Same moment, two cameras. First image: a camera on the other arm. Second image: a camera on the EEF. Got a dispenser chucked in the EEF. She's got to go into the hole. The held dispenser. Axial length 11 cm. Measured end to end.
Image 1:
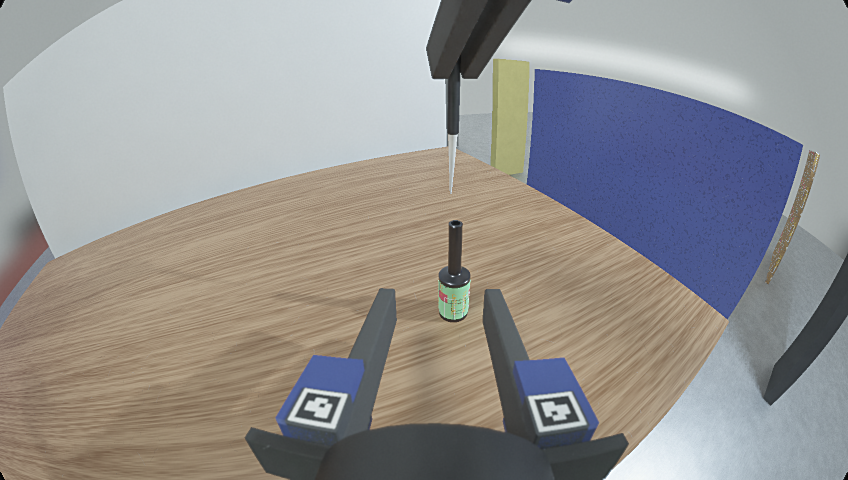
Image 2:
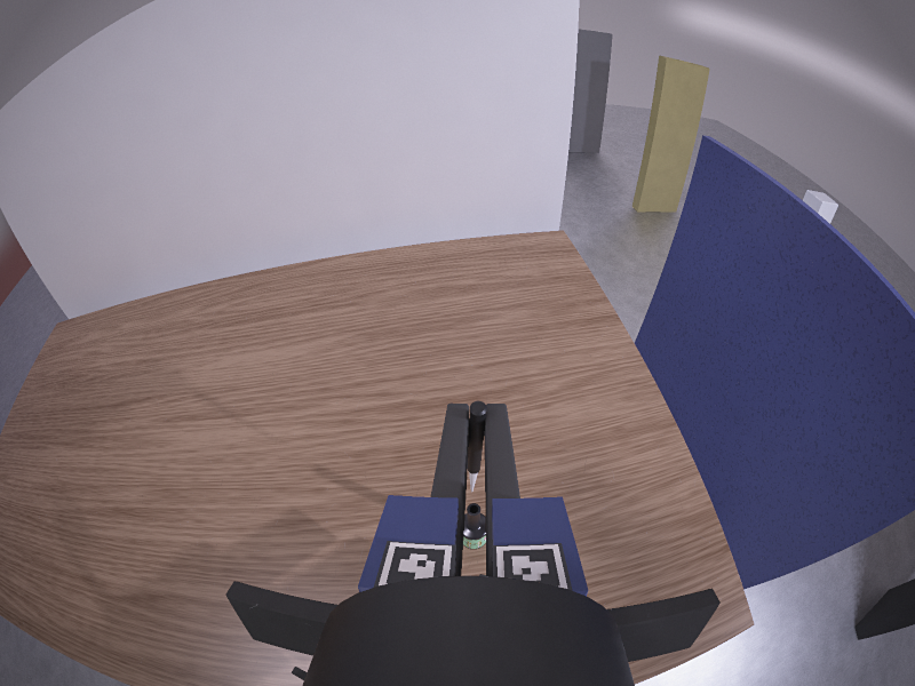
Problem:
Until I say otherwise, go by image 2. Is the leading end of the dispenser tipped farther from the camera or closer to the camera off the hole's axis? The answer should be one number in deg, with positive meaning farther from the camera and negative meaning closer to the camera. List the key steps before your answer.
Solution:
If it were straight, the dispenser would be seen about 20° from end-on
It's seen about 19° from end-on
Its top leans 20 - 19 = 1° closer to the camera, so its leading end points farther from the camera
Answer: 1

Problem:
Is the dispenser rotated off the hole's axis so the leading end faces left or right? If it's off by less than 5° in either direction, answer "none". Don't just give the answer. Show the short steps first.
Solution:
Leading end at [471, 491]
50 mm back along its center line: [474, 462]
If it were straight, that would be at [471, 460]
The difference has a component of 2.7 px right
At about 1.82 px/mm, that's 2.7 / 1.82 = 1.5 mm
Its top leans asin(1.5 / 50) = 2° that way, so its leading end points left
Answer: none

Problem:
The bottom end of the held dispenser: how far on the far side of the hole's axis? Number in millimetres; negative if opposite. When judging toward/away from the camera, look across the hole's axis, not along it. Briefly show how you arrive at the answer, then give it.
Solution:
Image 2: leading end at [471, 491], hole at [473, 509]
Image 1: leading end at [450, 193], hole at [455, 223]
Let g be the gap along the axis, d the offset away from image 2's camera, and s the offset to the right in image 2
s ≈ -1.1 mm
In image 2 it looks 12.4 mm out along the axis: 0.3 g + 0.95 d + 0.01 s = 12.4
In image 1 it looks 19.5 mm out along the axis: 0.87 g + 0.46 d + 0.17 s = 19.5
Solving: g = 18.9 mm, d = 7.1 mm
Answer: 7.1
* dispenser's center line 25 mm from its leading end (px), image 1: [451, 157]
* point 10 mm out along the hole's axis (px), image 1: [455, 209]
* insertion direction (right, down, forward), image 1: [0.04, 0.84, 0.54]
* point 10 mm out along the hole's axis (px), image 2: [473, 504]
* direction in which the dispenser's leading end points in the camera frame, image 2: [0.01, 0.66, 0.75]
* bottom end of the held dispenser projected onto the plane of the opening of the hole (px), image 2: [472, 500]
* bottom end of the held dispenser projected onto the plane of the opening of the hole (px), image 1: [450, 218]

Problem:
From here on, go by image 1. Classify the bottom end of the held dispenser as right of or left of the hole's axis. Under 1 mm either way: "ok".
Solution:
left

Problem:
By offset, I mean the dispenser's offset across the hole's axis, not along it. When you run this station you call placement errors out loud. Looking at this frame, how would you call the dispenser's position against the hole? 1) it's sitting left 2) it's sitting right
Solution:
1
